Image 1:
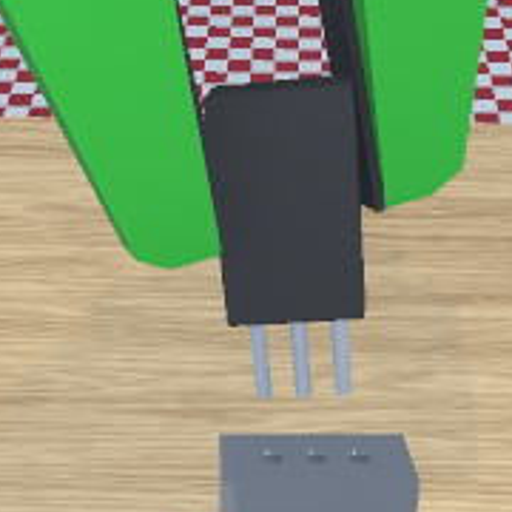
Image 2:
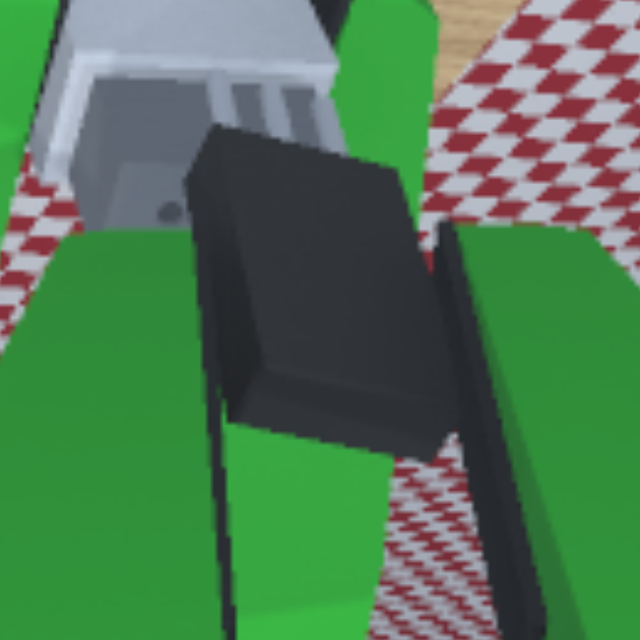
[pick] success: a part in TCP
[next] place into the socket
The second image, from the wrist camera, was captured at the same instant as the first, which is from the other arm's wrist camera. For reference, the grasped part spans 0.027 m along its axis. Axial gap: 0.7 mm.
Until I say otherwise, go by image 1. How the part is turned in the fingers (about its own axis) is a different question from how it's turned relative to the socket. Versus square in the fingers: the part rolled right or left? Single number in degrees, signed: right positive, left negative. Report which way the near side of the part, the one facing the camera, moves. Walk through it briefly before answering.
Across its leading end, its midline runs from [257, 395] to [350, 391]
Square in the fingers, that would run from [258, 403] to [347, 384]
So it's rolled about 22° left
Answer: -22
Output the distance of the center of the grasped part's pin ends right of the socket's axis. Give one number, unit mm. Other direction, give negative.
-1.3
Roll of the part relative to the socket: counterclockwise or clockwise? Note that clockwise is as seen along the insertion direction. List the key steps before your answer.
Across its leading end, its midline runs from [257, 395] to [350, 391]
Matched to the socket, that would run from [257, 398] to [350, 388]
So it's rolled about 9° clockwise
Answer: clockwise
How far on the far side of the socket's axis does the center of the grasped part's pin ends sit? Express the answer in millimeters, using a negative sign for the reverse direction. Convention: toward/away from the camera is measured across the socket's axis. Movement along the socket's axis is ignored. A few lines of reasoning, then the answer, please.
Image 1: leading end at [303, 393], socket at [315, 456]
Image 2: leading end at [269, 90], socket at [223, 216]
Let g be the gap along the axis, d the offset away from image 1's camera, and s the offset to the right in image 1
s ≈ -1.3 mm
In image 1 it looks 5.5 mm out along the axis: 0.89 g + 0.47 d = 5.5
In image 2 it looks -6.1 mm out along the axis: 0.71 g - 0.56 d + 0.42 s = -6.1
Solving: g = 0.6 mm, d = 10.6 mm
Answer: 10.6
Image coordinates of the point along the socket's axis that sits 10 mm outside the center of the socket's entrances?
[322, 341]
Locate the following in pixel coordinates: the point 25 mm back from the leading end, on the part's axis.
[280, 107]
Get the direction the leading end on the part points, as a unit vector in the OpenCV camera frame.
[0.12, 0.88, 0.47]
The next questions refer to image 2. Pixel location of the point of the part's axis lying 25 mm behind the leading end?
[344, 394]
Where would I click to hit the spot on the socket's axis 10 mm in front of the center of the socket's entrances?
[264, 327]
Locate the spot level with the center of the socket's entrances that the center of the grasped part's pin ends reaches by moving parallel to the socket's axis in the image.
[267, 83]
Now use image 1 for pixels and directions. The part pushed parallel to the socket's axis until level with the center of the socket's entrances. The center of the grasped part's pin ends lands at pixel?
[303, 400]
